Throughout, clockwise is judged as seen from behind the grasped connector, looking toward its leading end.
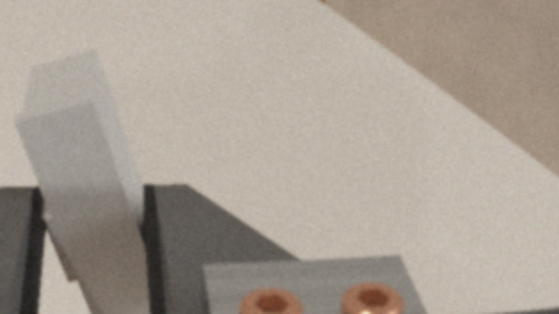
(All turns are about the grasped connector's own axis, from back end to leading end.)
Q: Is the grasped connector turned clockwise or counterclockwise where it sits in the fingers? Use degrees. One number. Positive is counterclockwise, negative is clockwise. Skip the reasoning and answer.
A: 17
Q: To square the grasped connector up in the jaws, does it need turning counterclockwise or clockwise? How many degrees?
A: clockwise, 17°
